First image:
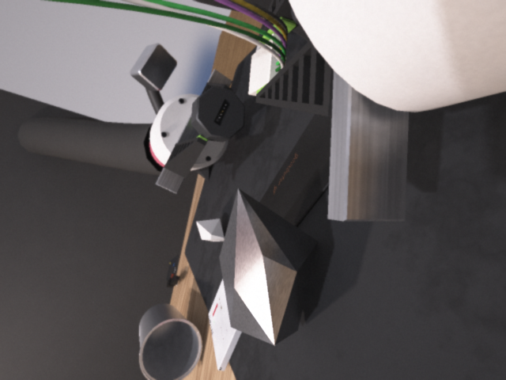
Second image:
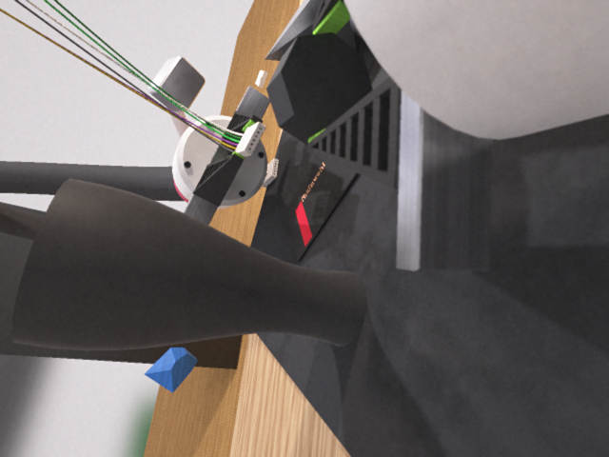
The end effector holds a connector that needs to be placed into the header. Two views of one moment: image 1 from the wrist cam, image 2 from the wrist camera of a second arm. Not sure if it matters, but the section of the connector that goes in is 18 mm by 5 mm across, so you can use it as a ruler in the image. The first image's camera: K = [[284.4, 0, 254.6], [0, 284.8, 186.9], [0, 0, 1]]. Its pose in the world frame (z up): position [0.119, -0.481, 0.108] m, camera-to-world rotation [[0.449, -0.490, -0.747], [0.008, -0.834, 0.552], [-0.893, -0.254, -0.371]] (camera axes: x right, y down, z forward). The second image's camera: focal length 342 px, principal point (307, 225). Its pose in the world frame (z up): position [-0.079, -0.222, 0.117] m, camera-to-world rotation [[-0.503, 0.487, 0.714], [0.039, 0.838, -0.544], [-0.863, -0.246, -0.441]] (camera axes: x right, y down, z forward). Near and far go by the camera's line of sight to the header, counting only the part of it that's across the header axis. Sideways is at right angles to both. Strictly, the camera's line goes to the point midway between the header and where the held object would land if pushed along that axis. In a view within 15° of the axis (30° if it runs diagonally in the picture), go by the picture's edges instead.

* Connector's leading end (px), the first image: (254, 76)
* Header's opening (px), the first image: (222, 112)
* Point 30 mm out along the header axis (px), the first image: (239, 99)
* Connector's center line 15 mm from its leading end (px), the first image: (268, 67)
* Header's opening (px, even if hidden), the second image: (311, 101)
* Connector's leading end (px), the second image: (255, 138)
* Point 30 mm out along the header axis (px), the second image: (283, 123)
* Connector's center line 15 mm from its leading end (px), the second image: (248, 141)
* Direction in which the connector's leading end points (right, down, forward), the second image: [0.41, 0.10, -0.91]
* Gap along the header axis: 61 mm
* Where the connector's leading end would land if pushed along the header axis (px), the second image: (300, 99)
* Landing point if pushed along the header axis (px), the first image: (216, 108)
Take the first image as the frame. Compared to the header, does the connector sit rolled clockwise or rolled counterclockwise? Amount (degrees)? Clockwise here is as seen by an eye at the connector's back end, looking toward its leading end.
23° counterclockwise
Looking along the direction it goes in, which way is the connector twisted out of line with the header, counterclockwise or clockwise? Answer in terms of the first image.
It's twisted 23° counterclockwise out of line.
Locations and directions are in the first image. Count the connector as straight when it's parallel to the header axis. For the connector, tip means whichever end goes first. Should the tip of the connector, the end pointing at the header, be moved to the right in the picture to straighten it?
No
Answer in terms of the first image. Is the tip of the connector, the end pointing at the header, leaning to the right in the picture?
Yes
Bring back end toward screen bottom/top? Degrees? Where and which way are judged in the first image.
Toward screen top, 6°
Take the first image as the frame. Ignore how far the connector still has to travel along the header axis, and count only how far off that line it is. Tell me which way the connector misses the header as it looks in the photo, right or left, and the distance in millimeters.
Left, 4 millimeters
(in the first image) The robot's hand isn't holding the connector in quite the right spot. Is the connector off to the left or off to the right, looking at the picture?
It's off to the left.
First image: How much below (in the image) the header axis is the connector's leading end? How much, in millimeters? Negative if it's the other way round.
-2
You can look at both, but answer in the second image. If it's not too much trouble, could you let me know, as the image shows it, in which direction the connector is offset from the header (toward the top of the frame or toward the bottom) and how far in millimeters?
Toward the top of the frame, 3 mm
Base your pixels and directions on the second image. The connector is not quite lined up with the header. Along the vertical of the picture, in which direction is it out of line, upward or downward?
Upward
